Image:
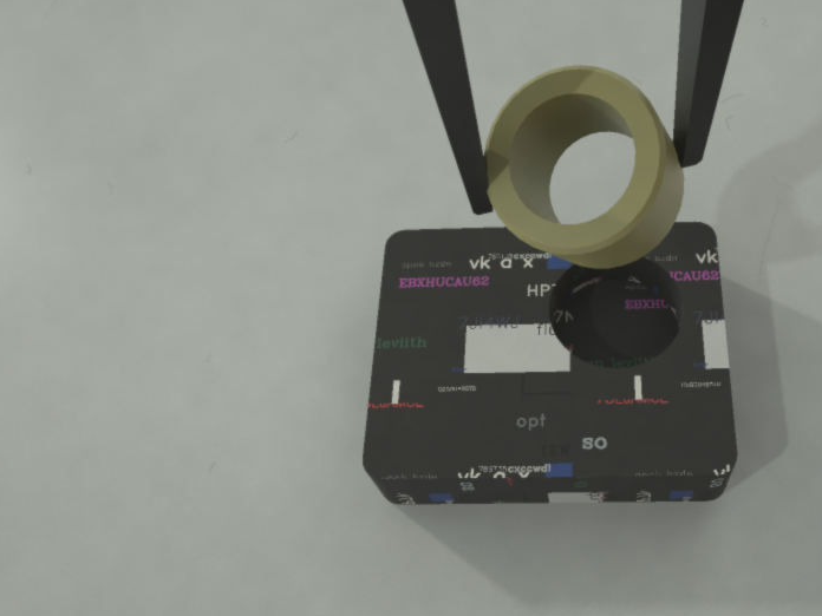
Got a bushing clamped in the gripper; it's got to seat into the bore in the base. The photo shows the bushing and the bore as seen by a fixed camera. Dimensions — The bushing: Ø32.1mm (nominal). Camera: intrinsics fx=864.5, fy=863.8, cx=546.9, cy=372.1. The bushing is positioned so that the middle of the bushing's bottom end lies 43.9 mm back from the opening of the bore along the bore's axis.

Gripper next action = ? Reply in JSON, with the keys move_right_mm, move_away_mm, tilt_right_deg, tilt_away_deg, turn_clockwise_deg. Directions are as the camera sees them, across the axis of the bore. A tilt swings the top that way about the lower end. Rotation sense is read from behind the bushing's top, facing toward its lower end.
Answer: {"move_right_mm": 3.2, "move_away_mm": -1.9, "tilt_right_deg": 12, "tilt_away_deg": 28, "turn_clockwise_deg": 0}

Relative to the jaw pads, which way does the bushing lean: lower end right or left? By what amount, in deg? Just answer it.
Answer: 19° right
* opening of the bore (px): [615, 308]
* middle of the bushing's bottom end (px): [603, 187]
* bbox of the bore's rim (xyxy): [549, 252, 683, 367]
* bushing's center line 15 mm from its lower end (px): [586, 172]
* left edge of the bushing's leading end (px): [526, 190]
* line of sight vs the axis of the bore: 30°
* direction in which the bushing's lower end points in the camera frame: [0.27, -0.02, 0.96]
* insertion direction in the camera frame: [0.06, 0.44, 0.90]
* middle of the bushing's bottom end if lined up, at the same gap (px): [619, 195]
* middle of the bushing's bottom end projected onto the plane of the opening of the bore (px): [602, 301]
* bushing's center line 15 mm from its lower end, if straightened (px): [603, 136]
